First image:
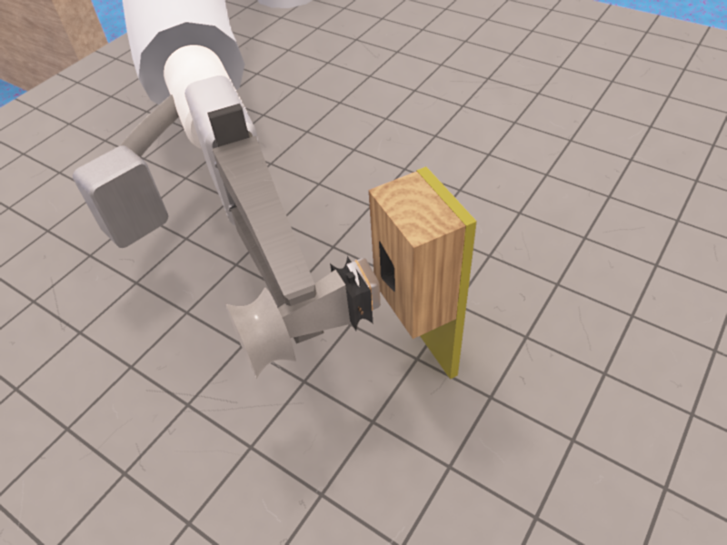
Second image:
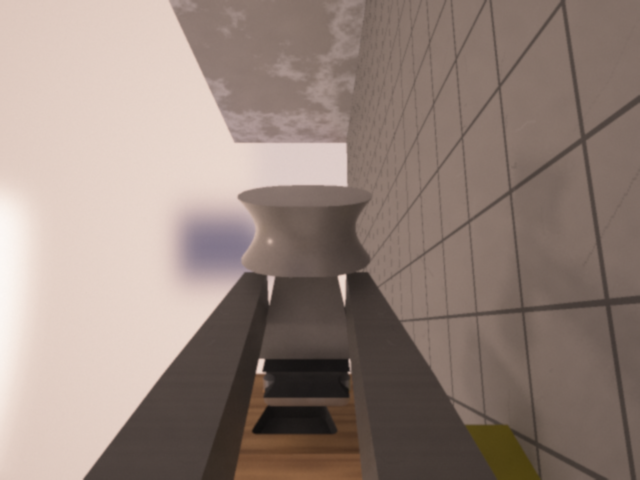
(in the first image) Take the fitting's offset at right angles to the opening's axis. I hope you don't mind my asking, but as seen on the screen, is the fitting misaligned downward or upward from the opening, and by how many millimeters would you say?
Downward, 4.2 mm

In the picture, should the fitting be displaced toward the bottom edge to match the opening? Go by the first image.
No

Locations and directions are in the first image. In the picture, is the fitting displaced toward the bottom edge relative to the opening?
Yes

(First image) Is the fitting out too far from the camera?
Yes
